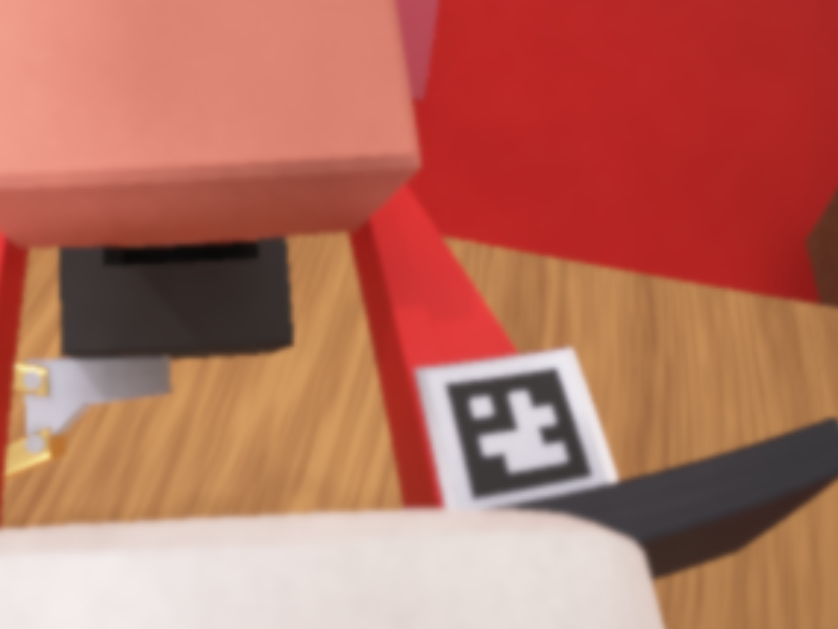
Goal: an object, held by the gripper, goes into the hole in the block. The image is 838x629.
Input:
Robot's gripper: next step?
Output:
Move the object 1.7 mm left and 1.8 mm toward the bottom of the picture. Then push it straight in.
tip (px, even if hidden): [186, 207]
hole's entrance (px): [178, 216]
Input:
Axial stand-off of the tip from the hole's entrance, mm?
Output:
Can't tell exactly from nearly end-on: probably 0 to 13 mm. A side view would help.
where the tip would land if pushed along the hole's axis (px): [186, 208]
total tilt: 0 degrees
